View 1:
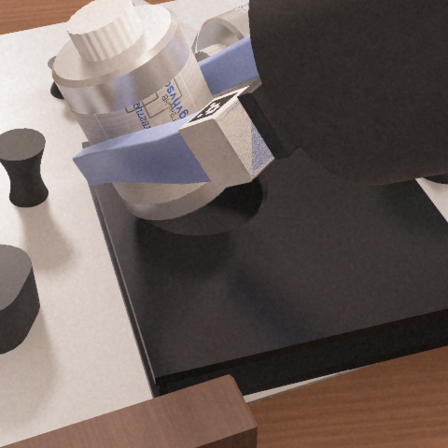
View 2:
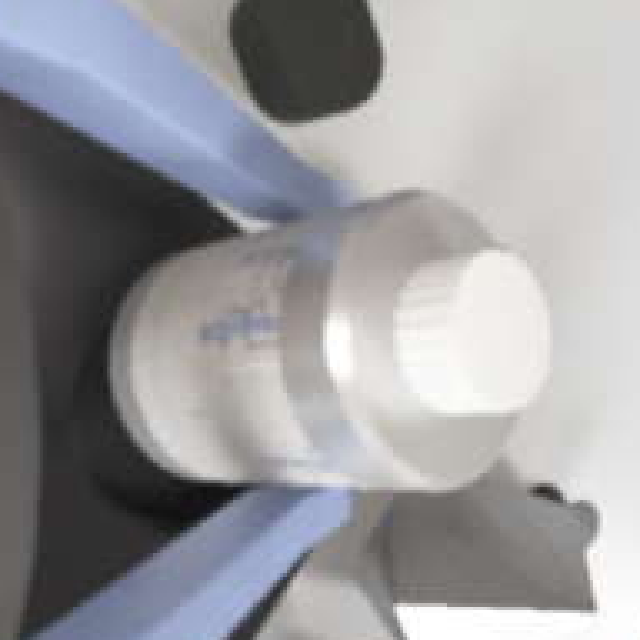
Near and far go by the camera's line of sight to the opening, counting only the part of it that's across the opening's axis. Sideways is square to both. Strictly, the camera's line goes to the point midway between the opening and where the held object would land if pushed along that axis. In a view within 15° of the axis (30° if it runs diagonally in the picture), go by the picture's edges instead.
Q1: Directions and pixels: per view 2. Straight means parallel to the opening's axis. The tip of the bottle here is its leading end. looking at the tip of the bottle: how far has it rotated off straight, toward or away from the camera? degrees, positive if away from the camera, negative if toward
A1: -10°

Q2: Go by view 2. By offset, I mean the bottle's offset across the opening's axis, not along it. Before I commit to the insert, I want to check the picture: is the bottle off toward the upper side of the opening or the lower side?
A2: It's off toward the upper side in the picture.

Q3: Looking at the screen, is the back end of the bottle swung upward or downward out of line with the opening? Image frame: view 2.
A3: upward

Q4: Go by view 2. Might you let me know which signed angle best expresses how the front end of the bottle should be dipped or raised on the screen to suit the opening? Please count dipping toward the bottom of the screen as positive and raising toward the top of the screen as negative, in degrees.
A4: -18°

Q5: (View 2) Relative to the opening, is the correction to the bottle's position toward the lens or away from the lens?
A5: Away from the lens

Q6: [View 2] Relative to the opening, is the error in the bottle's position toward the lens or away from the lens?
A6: Toward the lens

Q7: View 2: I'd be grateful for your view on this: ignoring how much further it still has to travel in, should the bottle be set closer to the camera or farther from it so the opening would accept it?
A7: farther
